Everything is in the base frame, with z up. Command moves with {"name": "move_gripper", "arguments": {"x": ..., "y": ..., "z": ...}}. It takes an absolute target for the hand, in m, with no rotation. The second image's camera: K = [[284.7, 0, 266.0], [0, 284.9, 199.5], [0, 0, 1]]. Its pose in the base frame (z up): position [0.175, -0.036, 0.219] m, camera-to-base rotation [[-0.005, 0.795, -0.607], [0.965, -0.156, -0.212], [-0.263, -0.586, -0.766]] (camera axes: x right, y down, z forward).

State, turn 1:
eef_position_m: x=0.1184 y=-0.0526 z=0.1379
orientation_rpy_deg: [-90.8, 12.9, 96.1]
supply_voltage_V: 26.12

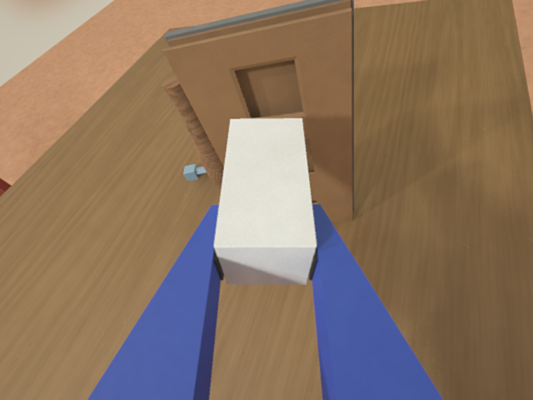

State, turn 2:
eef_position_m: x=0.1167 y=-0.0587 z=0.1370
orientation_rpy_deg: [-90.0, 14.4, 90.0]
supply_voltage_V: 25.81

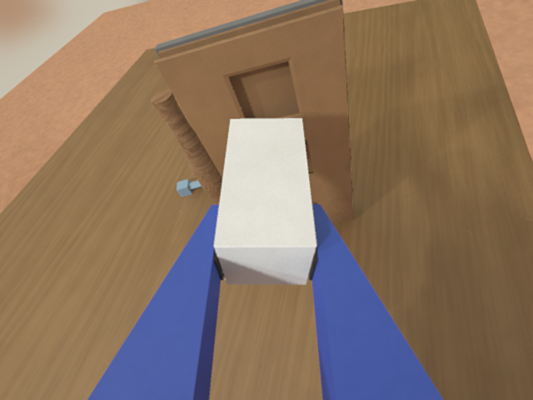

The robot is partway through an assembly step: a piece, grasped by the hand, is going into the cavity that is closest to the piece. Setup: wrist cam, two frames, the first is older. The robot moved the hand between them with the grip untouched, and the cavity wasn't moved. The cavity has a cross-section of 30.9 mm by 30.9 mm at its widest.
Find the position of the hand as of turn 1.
x=0.1184 y=-0.0526 z=0.1379

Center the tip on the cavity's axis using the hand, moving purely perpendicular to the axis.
{"name": "move_gripper", "arguments": {"x": 0.1167, "y": -0.0596, "z": 0.1358}}

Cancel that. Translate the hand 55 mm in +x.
{"name": "move_gripper", "arguments": {"x": 0.1717, "y": -0.0587, "z": 0.1370}}

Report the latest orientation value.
[-90.0, 14.4, 90.0]
